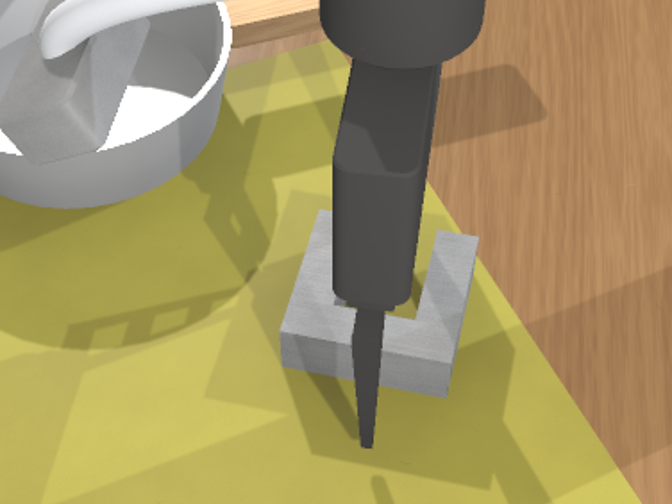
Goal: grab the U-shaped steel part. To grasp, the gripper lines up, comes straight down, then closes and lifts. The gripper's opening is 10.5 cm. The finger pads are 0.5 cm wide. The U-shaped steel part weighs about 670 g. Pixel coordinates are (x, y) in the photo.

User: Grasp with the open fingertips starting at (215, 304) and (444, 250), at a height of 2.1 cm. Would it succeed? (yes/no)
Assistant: no
